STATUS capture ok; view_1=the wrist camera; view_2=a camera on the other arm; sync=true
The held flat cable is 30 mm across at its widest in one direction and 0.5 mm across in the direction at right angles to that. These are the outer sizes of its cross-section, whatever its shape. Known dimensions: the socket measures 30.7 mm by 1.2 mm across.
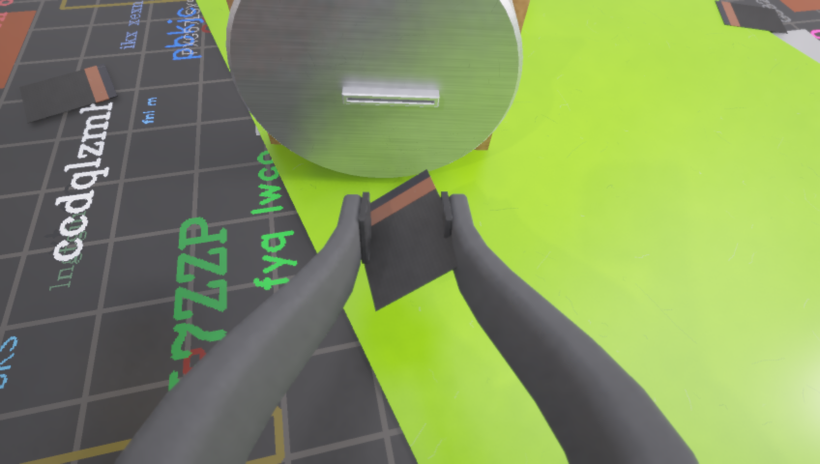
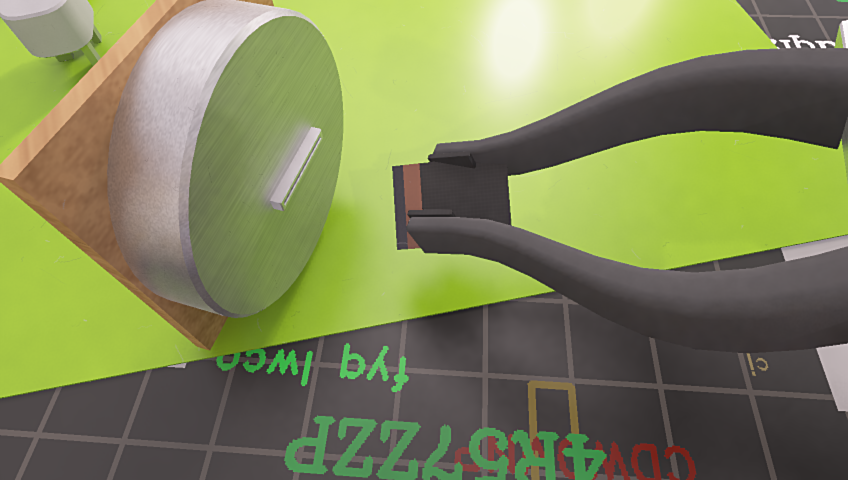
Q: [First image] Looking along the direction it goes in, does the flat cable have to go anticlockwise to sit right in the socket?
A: No
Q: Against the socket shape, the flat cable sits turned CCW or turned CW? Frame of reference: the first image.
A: CCW
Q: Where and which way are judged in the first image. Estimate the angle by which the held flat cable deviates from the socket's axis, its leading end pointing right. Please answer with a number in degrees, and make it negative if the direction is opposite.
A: -13.9
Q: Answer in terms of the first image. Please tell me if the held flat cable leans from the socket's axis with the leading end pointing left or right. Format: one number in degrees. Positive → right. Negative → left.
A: -13.9
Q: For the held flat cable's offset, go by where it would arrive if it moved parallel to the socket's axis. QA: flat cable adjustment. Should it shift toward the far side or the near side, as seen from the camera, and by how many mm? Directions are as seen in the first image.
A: Near side, 11.1 mm
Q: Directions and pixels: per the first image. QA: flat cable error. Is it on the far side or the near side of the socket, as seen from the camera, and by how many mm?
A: Far side, 11.1 mm
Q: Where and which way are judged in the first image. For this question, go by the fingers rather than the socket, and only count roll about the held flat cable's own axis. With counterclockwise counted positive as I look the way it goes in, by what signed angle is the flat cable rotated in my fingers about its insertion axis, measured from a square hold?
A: 28.3°
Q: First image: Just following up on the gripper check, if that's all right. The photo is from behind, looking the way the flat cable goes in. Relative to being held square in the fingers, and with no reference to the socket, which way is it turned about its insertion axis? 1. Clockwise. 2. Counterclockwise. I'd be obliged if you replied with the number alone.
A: 2
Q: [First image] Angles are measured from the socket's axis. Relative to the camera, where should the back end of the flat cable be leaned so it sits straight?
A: Away from the camera
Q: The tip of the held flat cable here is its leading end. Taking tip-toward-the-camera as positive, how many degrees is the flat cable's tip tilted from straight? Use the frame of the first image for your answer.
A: -11.5 degrees
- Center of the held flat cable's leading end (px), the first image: [388, 192]
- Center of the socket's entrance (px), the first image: [390, 101]
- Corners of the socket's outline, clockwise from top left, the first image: [347, 98], [433, 101], [433, 103], [347, 100]
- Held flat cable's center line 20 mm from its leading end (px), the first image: [403, 234]
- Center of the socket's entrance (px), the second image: [303, 168]
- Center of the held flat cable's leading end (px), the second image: [394, 207]
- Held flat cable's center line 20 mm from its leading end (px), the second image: [450, 202]
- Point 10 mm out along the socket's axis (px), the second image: [330, 174]
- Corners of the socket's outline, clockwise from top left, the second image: [320, 136], [320, 138], [285, 204], [284, 201]
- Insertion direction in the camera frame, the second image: [-0.96, -0.23, 0.17]
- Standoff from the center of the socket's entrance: 32.4 mm
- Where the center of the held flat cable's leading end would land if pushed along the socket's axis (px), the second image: [310, 188]
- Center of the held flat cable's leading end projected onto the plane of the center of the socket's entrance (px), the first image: [390, 124]
